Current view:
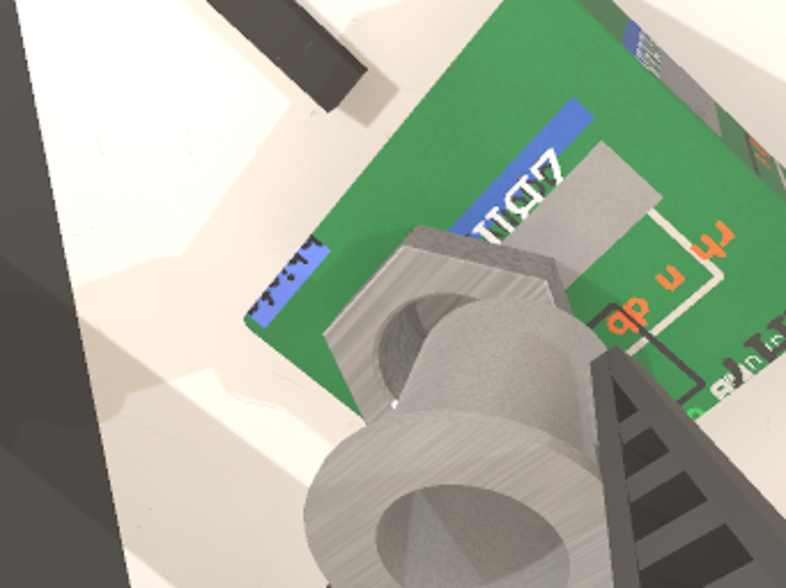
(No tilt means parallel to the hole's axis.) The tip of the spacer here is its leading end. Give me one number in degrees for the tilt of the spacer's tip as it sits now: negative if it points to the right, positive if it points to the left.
+2°
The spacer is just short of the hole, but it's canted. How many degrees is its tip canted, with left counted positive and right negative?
+2°
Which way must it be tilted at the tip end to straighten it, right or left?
right
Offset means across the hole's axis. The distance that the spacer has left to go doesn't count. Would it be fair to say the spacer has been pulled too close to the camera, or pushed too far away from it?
pulled
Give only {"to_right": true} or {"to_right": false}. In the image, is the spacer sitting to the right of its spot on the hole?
{"to_right": true}
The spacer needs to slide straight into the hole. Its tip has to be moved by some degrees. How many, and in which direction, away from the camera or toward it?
6 degrees, away from the camera.
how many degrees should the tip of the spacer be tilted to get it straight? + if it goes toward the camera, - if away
-6°
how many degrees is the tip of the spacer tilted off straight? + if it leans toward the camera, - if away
+6°
